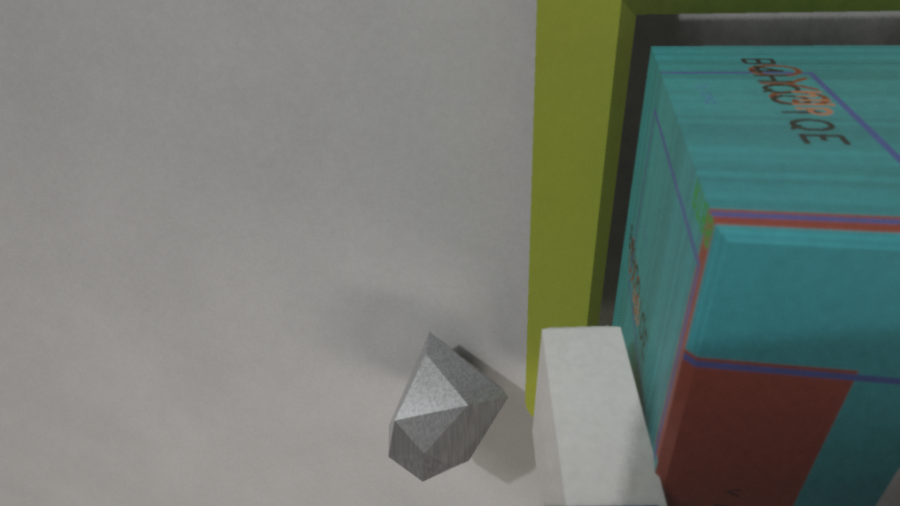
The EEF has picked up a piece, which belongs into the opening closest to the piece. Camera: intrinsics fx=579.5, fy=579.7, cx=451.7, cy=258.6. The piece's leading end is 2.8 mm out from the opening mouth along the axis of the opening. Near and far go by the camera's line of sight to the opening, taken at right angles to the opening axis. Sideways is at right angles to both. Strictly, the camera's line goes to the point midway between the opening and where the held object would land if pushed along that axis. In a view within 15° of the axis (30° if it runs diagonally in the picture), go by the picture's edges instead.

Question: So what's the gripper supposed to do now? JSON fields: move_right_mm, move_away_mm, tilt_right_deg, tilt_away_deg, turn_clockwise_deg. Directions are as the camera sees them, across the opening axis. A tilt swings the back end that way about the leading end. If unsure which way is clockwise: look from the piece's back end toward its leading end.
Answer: {"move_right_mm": 0.4, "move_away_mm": -0.7, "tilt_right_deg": 0, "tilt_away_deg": 0, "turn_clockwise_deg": 0}

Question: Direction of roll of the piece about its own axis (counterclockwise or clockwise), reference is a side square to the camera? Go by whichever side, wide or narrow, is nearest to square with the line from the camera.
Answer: Clockwise

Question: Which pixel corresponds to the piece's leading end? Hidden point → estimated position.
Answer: (754, 266)

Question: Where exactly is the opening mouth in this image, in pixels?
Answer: (750, 250)

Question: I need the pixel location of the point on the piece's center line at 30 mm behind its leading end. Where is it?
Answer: (829, 447)

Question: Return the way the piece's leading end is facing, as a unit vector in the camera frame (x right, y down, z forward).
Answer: [0.18, -0.57, 0.80]

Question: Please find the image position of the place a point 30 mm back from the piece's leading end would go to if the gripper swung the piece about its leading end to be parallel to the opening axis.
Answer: (829, 447)

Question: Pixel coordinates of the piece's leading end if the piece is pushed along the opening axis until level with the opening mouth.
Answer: (749, 255)

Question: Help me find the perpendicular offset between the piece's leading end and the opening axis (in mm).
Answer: 0.8 mm
